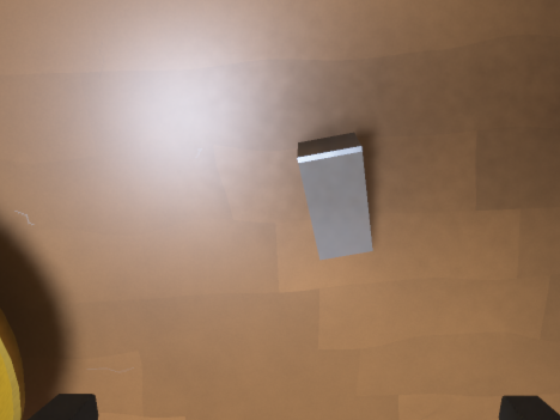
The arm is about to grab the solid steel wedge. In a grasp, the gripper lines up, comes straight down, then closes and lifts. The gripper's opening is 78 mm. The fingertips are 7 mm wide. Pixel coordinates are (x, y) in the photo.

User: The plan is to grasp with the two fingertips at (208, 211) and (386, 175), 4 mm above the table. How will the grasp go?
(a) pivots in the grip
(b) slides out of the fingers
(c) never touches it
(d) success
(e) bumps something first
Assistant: d
